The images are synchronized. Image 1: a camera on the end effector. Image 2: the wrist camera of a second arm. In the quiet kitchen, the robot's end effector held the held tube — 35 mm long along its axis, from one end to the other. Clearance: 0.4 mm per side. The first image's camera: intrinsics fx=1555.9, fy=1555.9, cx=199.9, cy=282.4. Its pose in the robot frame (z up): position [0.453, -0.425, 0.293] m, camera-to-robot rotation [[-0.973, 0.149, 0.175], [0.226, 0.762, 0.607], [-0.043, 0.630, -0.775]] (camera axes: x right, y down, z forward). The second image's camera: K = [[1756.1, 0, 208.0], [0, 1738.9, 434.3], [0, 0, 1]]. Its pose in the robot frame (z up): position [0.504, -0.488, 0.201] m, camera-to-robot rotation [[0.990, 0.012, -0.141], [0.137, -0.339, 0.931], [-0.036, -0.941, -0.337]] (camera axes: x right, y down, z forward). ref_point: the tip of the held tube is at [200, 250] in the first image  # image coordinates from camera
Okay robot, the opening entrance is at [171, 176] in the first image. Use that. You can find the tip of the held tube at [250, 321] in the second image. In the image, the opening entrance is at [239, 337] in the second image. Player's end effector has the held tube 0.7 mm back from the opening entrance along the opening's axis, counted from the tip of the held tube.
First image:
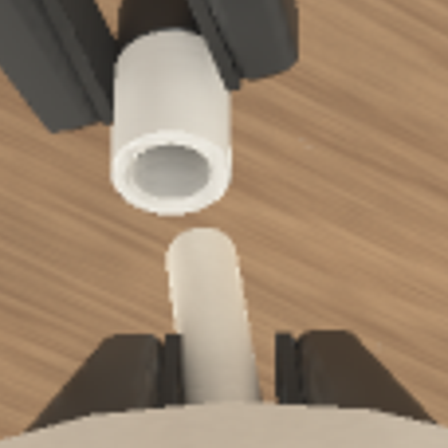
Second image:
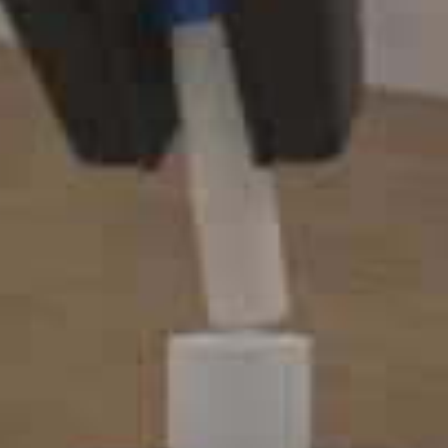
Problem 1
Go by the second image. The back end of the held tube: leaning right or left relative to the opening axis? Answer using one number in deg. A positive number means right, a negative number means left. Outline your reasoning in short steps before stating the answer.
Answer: Tip at [250, 321]
30 mm back along its center line: [208, 19]
If it were straight, that would be at [248, 17]
The difference has a component of 39.8 px left
At about 10.27 px/mm, that's 39.8 / 10.27 = 3.9 mm
Its back end leans asin(3.9 / 30) = 7° that way, so its tip points right
Answer: -7
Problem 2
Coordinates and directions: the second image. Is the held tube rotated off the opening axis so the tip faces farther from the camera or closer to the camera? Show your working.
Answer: If it were straight, the held tube would be seen about 86° from end-on
It's seen about 83° from end-on
Its back end leans 86 - 83 = 3° closer to the camera, so its tip points farther from the camera
Answer: Farther
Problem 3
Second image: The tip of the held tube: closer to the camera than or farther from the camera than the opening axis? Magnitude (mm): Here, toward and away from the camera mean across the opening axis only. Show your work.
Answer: The second image: tip at [250, 321], opening at [239, 337]
The first image: tip at [200, 250], opening at [171, 176]
Let g be the gap along the axis, d the offset away from the second image's camera, and s the offset to the right in the second image
s ≈ 1.1 mm
In the second image it looks 1.6 mm out along the axis: 1.0 g + 0.08 d = 1.6
In the first image it looks 8.4 mm out along the axis: 0.73 g + 0.64 d + 0.25 s = 8.4
Solving: g = 0.6 mm, d = 12.0 mm
Answer: Farther, 12.0 mm
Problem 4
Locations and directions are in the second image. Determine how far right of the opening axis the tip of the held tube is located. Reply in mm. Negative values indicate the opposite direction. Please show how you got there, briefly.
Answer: Tip at [250, 321], opening at [239, 337]
Gap along the axis ≈ 0.7 mm
Pushed straight in, it lands at [250, 328]
Its miss has a component of 11.0 px right
Scale that way ≈ 10.34 px/mm
Offset = 11.0 / 10.34 = 1.1 mm
Answer: 1.1
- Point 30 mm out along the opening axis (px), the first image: [169, 403]
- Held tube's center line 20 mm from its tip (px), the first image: [220, 381]
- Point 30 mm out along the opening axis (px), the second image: [237, 11]
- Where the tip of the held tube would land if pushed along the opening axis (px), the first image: [200, 246]
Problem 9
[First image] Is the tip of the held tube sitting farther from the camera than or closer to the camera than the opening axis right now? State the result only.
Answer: Farther
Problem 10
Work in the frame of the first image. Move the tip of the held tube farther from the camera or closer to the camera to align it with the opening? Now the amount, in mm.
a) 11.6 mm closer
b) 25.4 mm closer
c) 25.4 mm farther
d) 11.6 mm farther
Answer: a
